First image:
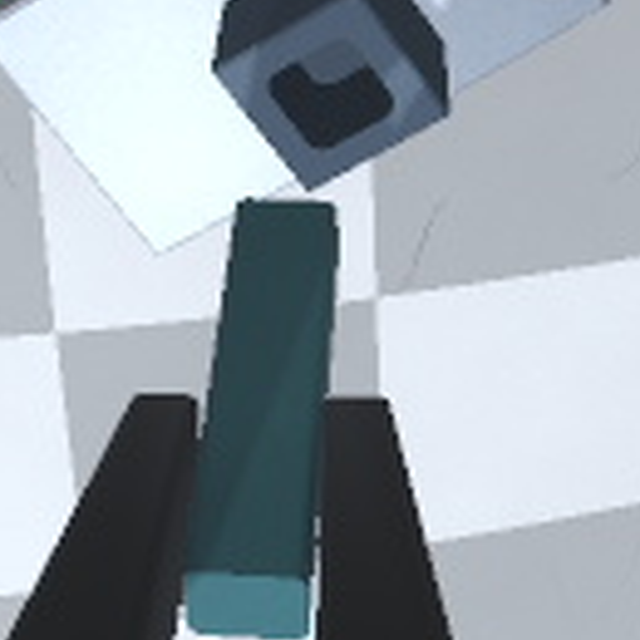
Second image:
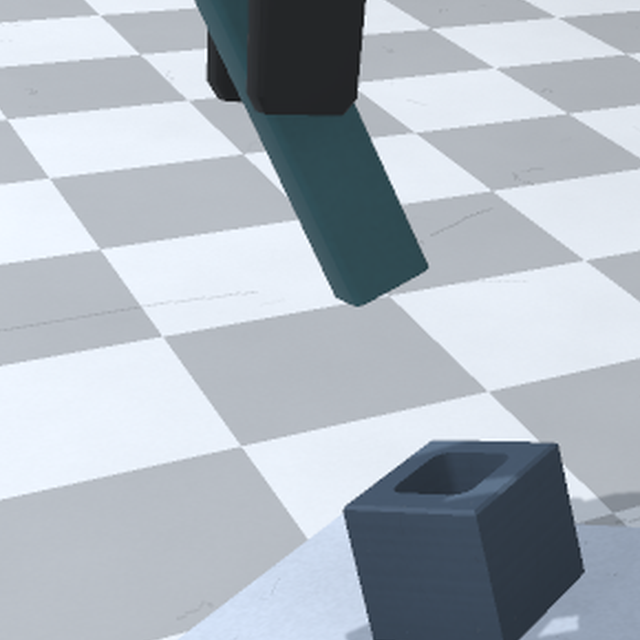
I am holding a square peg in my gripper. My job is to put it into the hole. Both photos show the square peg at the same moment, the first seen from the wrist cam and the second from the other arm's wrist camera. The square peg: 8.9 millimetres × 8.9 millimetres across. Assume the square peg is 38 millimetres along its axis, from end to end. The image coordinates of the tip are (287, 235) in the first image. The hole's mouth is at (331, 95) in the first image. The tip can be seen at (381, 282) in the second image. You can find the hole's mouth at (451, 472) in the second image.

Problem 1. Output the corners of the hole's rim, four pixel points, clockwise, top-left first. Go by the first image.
(259, 82), (345, 32), (402, 108), (317, 155)

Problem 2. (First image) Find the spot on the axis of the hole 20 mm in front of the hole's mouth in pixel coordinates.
(325, 205)

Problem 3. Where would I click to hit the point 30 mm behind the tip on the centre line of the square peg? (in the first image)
(256, 514)

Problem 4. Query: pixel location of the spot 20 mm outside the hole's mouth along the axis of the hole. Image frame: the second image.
(413, 298)

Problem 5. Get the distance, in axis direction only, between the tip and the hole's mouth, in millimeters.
21.9 mm

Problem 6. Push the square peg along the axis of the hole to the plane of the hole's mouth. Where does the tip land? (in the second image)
(424, 471)

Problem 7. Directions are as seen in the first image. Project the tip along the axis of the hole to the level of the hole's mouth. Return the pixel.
(298, 111)

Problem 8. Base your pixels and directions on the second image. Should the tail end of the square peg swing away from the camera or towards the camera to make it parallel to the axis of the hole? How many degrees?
away, 1°

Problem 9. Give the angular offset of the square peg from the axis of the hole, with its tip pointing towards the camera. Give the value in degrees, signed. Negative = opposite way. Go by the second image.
-1

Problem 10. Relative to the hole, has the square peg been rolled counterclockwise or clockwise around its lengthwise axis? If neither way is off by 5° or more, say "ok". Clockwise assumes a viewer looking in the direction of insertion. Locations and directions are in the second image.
clockwise

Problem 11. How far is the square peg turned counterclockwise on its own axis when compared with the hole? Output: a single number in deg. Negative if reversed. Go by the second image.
-34

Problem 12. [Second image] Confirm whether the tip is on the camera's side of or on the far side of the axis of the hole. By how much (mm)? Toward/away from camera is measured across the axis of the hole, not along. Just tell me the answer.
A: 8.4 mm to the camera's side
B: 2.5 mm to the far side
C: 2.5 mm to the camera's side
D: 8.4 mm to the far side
B

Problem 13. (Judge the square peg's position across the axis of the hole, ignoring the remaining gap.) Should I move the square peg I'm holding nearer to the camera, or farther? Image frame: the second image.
I should move it nearer.
